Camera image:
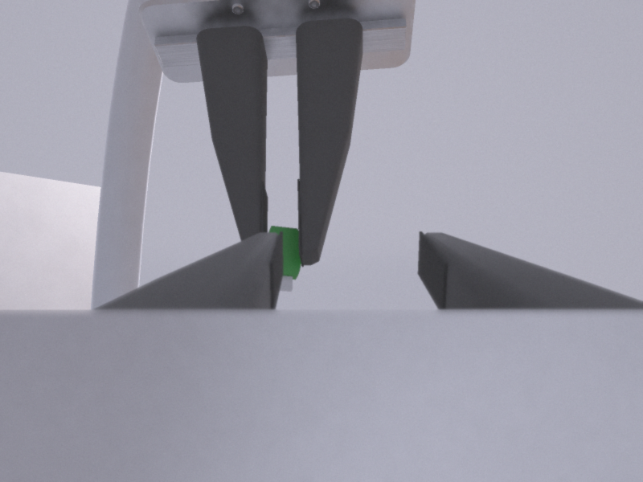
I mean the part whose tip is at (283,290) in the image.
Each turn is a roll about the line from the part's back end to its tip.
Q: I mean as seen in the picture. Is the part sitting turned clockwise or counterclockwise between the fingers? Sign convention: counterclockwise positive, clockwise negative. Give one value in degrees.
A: -19
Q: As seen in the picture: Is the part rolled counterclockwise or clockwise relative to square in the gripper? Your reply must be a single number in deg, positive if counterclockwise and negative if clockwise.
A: -19
